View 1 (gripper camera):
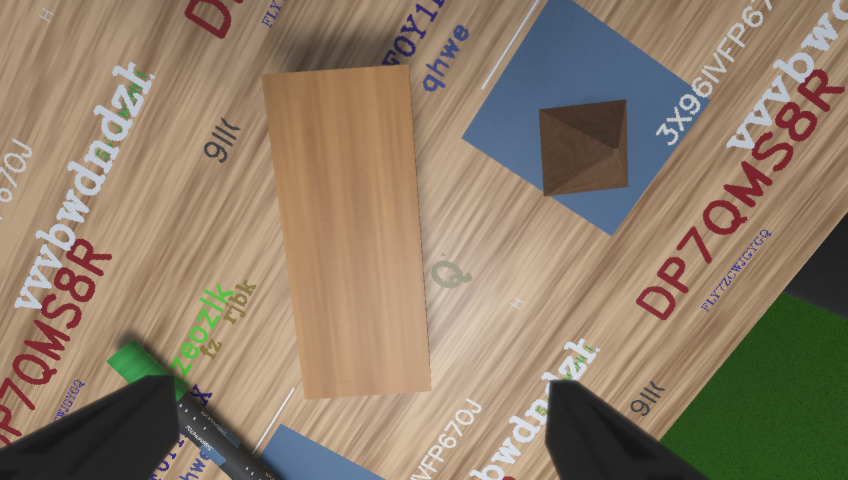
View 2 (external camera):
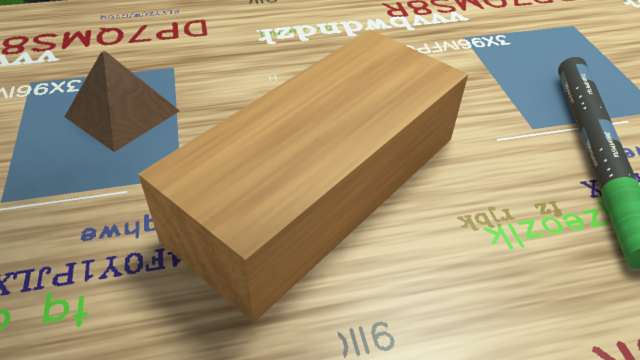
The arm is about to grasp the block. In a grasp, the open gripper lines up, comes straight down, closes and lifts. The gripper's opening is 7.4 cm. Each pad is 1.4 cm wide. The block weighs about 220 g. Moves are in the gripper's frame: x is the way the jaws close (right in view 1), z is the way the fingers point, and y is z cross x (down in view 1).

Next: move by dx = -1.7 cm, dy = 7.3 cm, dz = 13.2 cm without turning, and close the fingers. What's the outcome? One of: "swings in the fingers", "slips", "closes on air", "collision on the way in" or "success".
slips

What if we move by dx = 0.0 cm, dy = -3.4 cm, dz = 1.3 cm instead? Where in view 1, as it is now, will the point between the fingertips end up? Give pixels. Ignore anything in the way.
[368, 229]
